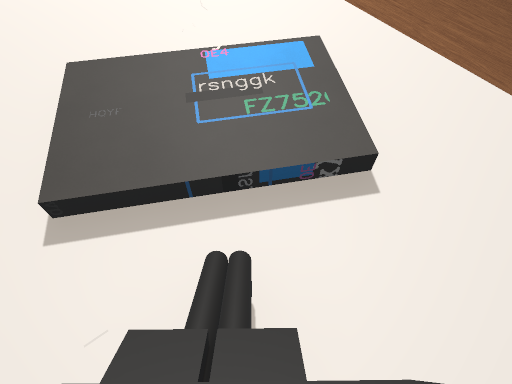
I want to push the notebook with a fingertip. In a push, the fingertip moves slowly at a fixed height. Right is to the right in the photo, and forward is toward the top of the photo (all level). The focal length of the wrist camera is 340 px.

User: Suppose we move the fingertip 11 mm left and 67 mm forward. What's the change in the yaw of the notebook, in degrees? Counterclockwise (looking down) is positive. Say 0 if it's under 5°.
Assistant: 0
